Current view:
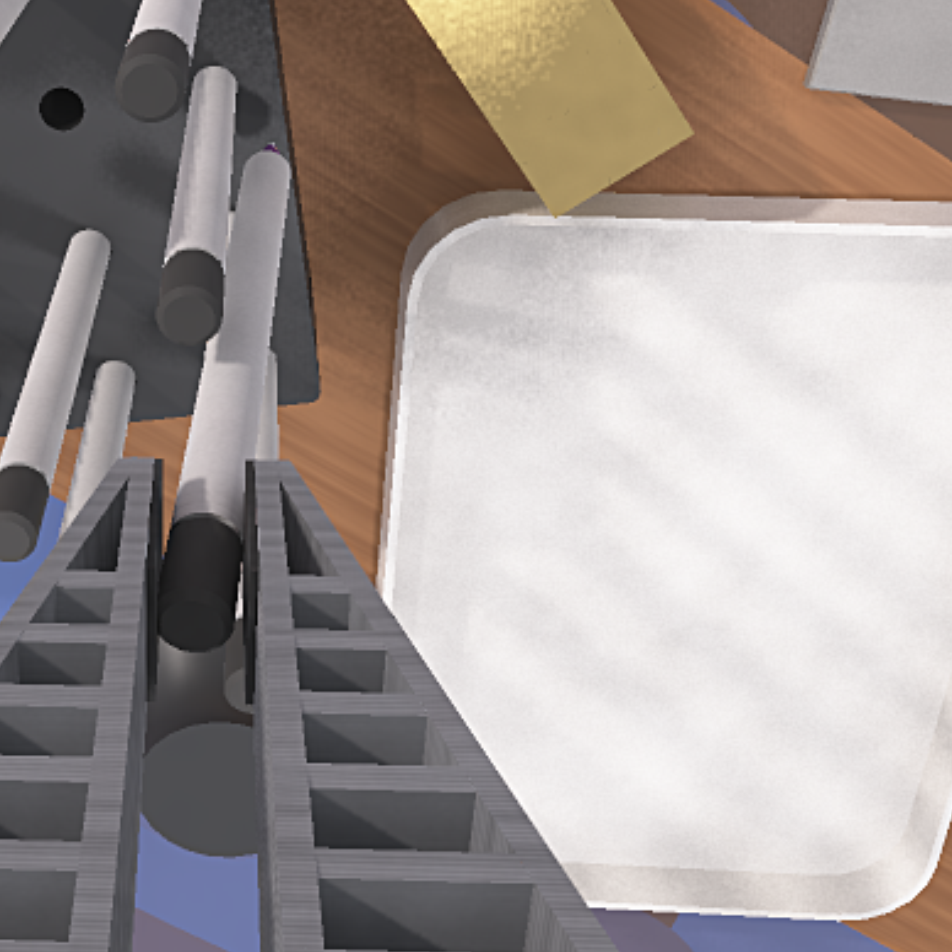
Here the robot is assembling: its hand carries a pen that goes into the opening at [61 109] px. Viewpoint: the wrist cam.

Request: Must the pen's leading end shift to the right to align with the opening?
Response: No
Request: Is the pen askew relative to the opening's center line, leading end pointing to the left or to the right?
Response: Right
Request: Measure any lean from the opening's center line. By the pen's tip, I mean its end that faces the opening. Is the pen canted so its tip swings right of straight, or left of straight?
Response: Right
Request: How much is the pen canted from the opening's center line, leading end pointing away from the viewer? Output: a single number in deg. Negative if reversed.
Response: -3
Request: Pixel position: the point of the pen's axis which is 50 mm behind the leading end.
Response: (254, 249)
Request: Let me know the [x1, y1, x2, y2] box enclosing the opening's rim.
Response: [39, 87, 84, 130]
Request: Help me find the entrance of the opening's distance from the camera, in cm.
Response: 29.2 cm
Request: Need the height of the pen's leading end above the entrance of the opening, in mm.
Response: 9 mm
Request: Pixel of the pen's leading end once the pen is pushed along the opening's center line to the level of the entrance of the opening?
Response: (271, 130)
